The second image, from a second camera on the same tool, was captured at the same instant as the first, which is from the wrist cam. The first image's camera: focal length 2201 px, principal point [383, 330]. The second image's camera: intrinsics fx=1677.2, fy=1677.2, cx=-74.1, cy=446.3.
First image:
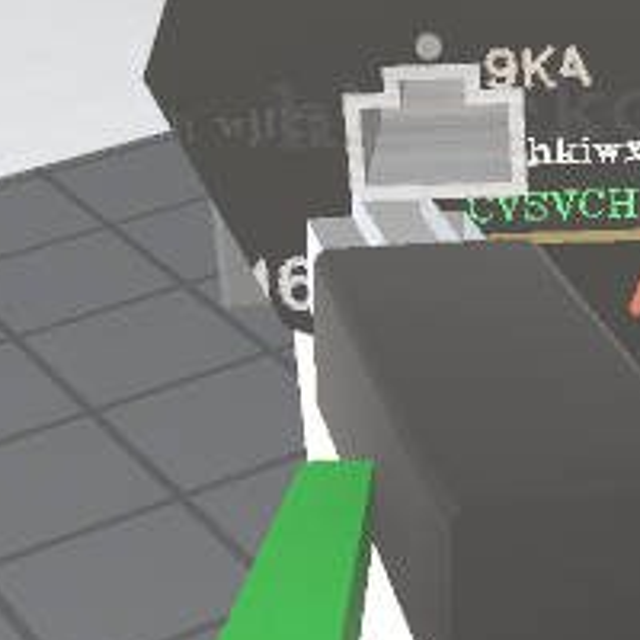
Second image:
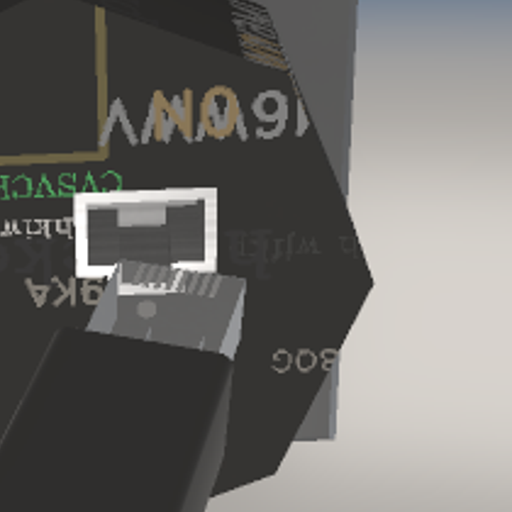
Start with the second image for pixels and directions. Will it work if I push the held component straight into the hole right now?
Not yet. Tilt the held component's tail end 16 deg right and 6 deg closer to the camera, pivoting on its tip. Turn it 4 deg counterclockwise, as seen from its tail end. Move the held component 2.7 mm left and 1.0 mm farther from the camera. Then guide it straight in.
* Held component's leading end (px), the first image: [385, 257]
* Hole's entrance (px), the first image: [436, 145]
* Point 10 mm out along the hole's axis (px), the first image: [427, 196]
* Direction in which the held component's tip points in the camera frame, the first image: [-0.17, -0.32, 0.93]
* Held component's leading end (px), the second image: [180, 297]
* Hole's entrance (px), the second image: [145, 232]
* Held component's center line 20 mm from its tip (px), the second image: [127, 426]
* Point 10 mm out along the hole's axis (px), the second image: [148, 274]
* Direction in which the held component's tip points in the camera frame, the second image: [0.33, -0.60, 0.73]
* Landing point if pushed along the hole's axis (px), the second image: [171, 220]
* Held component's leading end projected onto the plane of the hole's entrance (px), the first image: [404, 160]
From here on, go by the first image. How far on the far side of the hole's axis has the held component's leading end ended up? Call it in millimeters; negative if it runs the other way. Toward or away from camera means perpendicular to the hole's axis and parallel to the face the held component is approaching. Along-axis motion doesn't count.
1.8
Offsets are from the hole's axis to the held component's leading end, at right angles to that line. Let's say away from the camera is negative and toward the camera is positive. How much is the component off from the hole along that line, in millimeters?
-1.8 mm
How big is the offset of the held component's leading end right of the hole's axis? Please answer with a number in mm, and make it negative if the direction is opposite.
-2.3
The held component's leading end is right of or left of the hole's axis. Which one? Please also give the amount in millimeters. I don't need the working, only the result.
2.3 mm left
